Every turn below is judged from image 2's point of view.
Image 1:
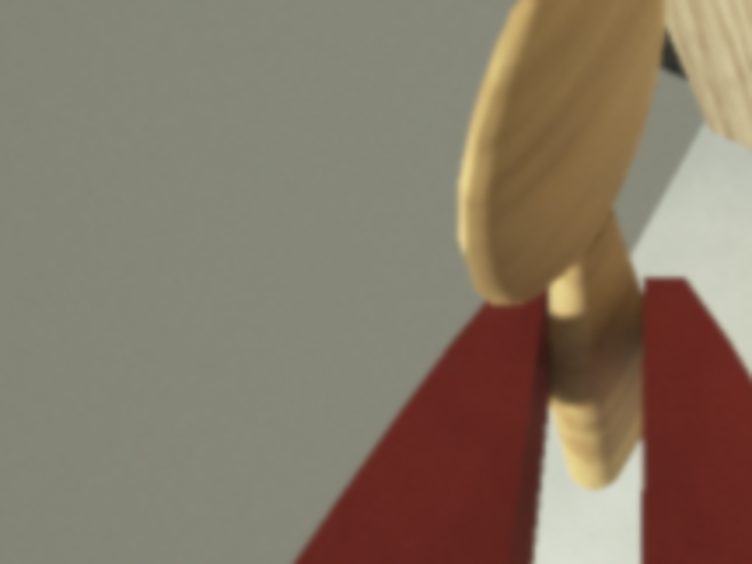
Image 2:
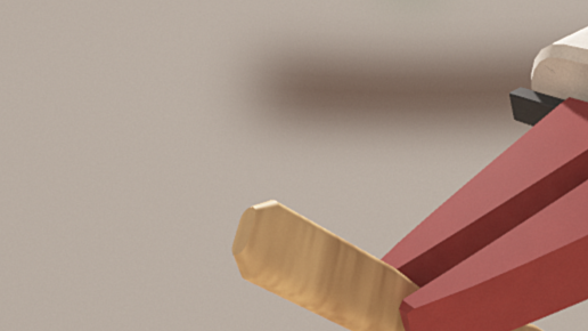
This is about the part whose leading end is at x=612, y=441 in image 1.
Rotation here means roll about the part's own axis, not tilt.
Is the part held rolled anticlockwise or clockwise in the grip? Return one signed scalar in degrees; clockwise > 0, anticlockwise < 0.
-29.9
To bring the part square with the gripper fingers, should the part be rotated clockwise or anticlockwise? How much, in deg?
29.9 degrees clockwise
